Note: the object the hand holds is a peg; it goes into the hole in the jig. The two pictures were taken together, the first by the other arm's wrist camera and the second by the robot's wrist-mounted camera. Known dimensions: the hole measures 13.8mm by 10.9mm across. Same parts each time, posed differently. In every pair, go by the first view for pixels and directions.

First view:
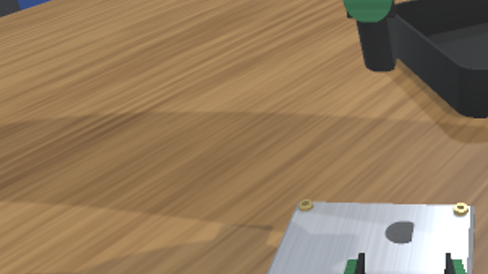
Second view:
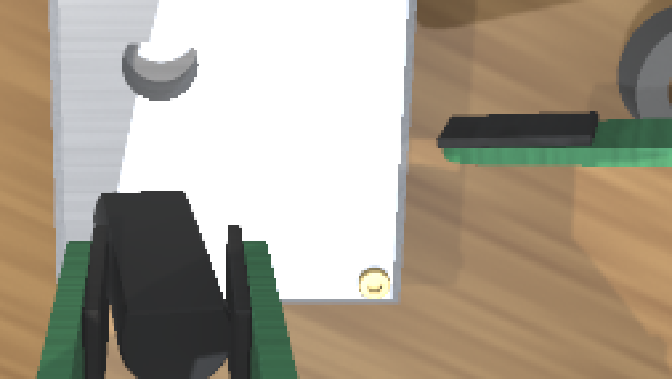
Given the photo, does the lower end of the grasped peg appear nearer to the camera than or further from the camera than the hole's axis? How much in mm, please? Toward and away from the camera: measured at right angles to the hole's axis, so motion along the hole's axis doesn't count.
2.3 mm further
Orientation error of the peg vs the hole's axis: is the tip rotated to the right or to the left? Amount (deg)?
4° right
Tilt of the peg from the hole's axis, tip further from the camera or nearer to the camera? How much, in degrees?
7° further

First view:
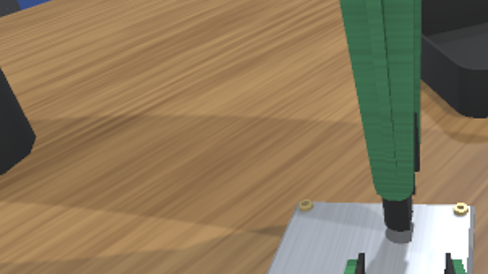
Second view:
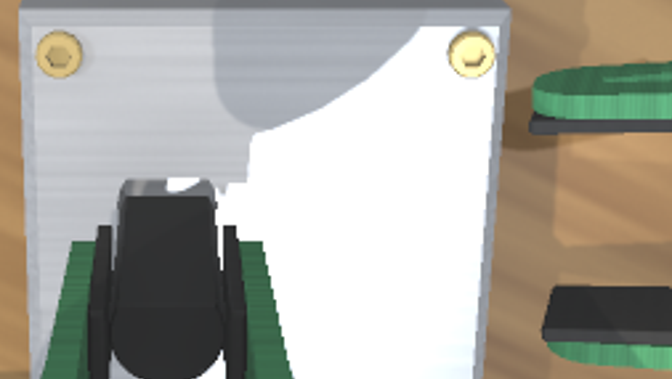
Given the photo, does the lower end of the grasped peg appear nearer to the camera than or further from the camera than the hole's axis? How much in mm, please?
0.0 mm
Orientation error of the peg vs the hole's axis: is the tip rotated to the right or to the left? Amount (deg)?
0°
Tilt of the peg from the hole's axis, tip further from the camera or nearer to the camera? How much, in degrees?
0°

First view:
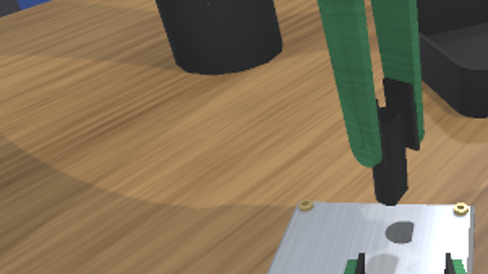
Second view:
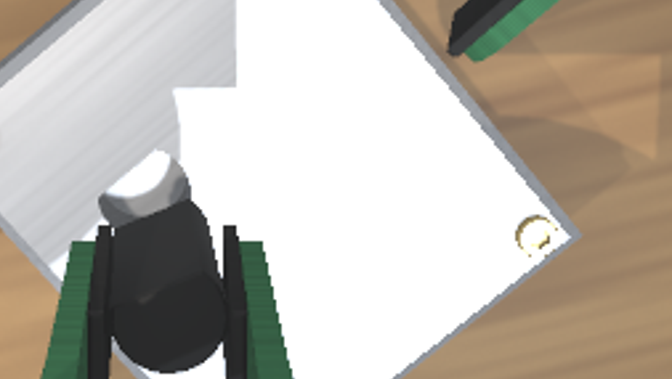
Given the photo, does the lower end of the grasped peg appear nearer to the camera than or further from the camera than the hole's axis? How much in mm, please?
0.1 mm nearer
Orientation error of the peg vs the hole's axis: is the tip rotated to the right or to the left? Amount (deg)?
1° left
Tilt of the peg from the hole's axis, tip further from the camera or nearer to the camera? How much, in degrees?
0°

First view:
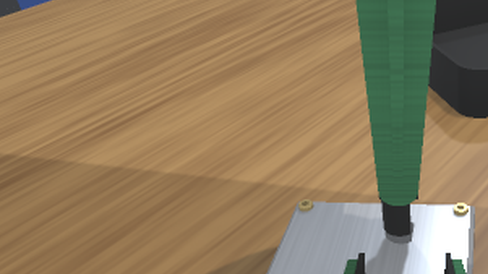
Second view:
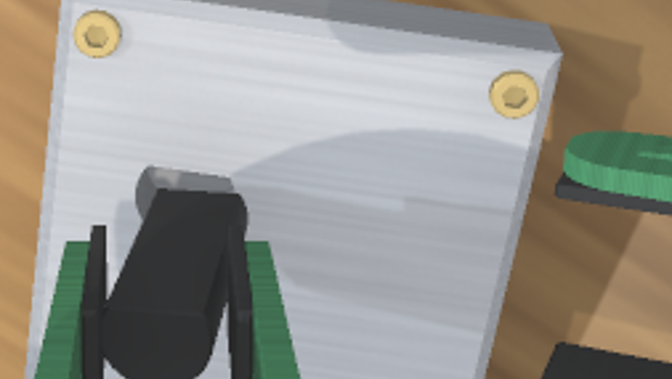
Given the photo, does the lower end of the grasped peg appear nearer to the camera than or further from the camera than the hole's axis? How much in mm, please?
2.2 mm nearer
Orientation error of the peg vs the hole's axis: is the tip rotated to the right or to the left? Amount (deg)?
1° left
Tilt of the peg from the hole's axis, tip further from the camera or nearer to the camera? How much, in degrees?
4° nearer
